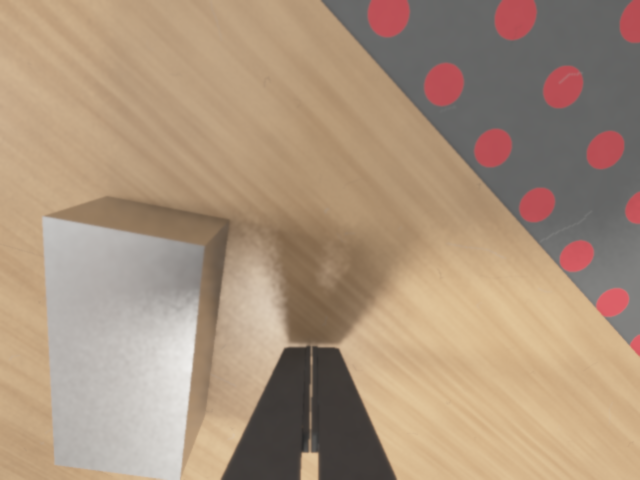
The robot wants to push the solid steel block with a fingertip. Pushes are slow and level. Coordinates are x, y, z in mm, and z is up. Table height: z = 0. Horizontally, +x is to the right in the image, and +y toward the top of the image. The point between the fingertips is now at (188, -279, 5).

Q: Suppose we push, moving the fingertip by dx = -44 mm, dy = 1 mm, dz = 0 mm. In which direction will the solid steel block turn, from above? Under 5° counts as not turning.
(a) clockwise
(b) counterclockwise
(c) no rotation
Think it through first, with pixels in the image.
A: The push goes from (311, 353) to (171, 351).
In the image, it goes mostly left.
The center of mass is at (143, 340). Projected to the push's height, it's at (154, 326).
The push's line passes below the center of mass.
Pushing left, below the center of mass, turns it clockwise.
Answer: a
